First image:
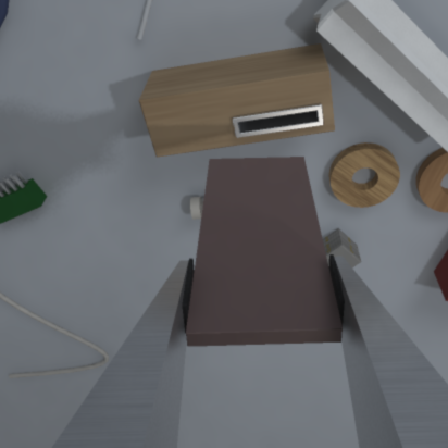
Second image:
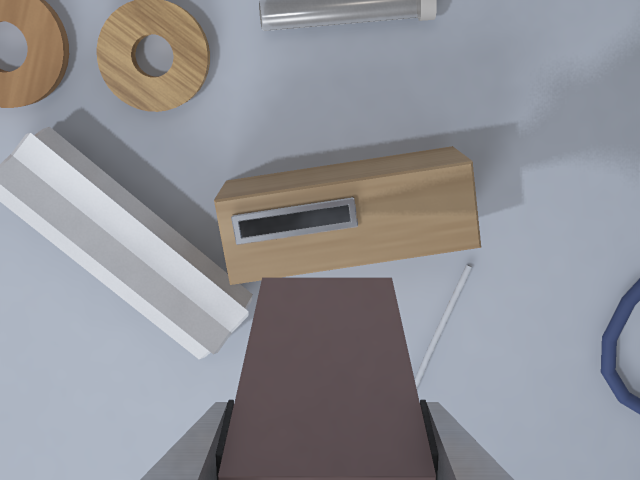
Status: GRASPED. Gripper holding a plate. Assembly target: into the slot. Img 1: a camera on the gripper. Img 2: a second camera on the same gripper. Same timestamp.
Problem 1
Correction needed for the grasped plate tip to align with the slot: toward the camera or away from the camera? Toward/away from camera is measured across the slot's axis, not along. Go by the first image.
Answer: Away
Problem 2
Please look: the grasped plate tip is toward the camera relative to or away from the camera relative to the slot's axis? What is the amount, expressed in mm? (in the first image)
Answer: 7.4 mm toward
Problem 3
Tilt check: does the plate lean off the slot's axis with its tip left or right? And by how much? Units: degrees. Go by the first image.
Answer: 1° left
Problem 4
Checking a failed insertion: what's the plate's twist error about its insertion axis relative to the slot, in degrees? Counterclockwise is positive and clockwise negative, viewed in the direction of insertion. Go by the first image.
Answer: -8°
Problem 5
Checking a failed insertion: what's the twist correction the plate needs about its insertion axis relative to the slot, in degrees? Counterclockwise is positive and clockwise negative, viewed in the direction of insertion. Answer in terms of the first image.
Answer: 8°
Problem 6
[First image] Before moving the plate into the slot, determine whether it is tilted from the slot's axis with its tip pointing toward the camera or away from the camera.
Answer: Away
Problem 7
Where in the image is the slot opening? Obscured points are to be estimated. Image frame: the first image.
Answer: [278, 122]
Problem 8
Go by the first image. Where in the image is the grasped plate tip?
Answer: [256, 162]
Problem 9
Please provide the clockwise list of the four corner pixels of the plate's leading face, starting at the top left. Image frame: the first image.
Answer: [209, 158], [304, 156], [303, 166], [210, 168]
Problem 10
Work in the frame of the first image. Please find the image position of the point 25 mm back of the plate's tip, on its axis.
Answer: [258, 193]
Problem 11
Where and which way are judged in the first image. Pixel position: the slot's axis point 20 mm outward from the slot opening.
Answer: [279, 141]
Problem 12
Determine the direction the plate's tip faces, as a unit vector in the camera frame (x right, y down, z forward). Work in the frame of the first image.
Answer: [-0.02, -0.50, 0.87]
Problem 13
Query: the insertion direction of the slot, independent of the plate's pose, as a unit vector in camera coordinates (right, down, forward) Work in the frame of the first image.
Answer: [-0.01, -0.56, 0.83]
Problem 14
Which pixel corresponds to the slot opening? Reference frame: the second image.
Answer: [294, 221]
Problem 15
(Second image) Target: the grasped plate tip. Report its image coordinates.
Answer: [327, 284]
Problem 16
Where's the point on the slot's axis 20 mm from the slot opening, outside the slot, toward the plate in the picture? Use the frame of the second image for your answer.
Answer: [293, 235]
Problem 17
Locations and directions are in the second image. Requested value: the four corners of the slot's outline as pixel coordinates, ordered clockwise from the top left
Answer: [238, 221], [348, 205], [350, 221], [241, 238]
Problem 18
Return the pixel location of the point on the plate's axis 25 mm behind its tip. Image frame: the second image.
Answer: [327, 320]
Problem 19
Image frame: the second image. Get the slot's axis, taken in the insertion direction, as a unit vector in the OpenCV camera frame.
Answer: [-0.02, -0.25, 0.97]
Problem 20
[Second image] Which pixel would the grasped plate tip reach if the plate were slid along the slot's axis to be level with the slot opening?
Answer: [324, 241]
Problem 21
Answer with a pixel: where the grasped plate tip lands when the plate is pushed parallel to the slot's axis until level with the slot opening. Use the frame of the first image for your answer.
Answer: [256, 108]
